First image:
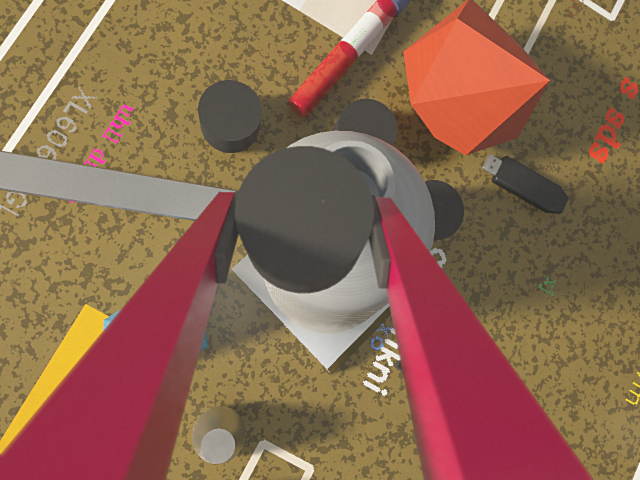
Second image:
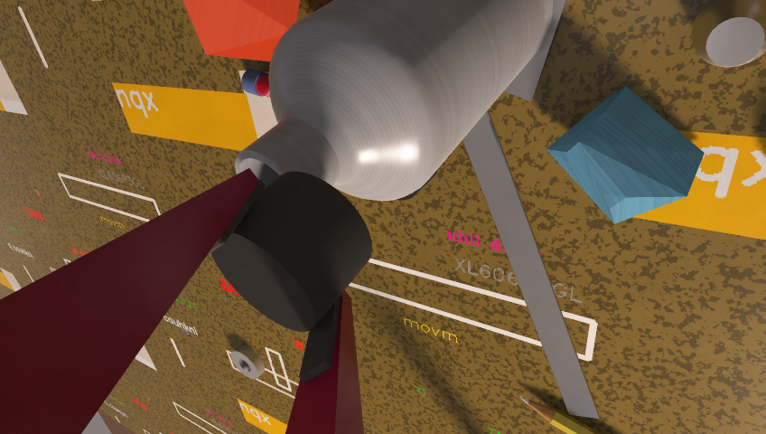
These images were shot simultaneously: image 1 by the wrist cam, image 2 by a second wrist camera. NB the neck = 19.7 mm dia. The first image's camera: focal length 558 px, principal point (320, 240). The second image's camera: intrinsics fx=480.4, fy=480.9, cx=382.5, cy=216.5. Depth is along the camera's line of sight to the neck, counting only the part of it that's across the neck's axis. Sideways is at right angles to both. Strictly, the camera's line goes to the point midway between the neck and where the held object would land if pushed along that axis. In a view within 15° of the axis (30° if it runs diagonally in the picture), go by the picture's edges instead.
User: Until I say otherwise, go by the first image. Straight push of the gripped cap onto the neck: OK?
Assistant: No. Shift the gripped cap 8 mm to the right and 15 mm away from the viewer. Then slide it straight on.
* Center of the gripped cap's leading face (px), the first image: (303, 235)
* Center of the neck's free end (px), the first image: (352, 179)
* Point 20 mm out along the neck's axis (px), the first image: (362, 144)
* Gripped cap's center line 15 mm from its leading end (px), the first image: (304, 216)
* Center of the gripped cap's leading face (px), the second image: (322, 221)
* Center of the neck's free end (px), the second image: (266, 188)
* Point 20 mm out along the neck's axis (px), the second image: (199, 245)
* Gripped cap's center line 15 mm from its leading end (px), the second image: (274, 269)
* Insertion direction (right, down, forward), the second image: [0.53, -0.61, 0.58]
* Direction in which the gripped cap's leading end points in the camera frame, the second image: [0.53, -0.61, 0.58]
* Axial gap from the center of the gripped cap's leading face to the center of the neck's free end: 2 mm
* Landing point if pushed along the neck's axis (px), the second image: (328, 215)
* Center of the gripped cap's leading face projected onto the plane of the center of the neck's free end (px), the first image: (303, 237)
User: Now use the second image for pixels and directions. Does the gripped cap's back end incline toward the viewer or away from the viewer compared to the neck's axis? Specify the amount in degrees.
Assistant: 0°
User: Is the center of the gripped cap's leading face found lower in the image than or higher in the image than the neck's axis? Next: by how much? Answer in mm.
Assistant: Lower, 13 mm
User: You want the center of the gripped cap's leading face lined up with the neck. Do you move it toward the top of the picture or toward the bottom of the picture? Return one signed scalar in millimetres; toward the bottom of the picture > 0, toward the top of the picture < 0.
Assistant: -13
